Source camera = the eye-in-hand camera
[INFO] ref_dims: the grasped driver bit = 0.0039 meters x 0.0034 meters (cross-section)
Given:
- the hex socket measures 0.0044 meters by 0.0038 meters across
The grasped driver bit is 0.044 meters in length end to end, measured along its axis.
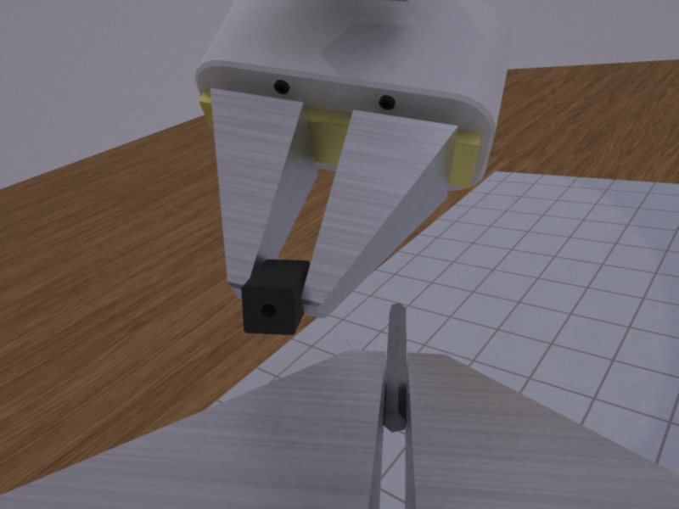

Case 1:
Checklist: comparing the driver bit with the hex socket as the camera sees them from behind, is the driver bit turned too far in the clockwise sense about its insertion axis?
No
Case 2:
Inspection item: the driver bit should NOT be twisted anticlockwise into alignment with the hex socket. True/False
True
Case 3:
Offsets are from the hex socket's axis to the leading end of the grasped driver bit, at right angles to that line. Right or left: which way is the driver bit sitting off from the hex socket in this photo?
right
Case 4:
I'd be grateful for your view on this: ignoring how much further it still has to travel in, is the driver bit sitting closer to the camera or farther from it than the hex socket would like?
closer
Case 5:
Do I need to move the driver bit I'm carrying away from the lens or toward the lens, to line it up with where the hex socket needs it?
I need to move it away from the lens.
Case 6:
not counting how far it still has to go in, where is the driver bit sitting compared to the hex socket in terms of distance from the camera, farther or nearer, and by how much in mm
nearer, 16 mm
